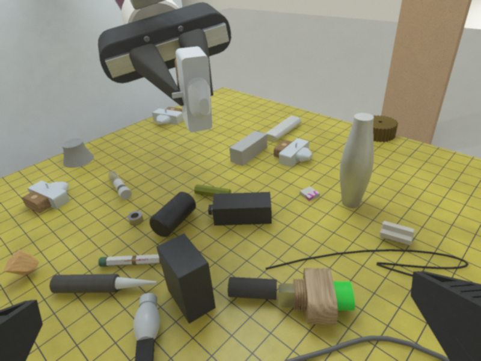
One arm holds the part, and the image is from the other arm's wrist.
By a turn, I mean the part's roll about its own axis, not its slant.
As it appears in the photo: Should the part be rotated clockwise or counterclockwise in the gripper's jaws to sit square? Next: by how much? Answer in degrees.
Counterclockwise, 10.7°
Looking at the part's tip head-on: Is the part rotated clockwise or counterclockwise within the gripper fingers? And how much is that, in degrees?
Clockwise, 10.7°
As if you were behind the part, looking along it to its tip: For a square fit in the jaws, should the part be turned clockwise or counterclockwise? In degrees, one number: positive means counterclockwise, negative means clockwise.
-10.7
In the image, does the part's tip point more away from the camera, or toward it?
Toward
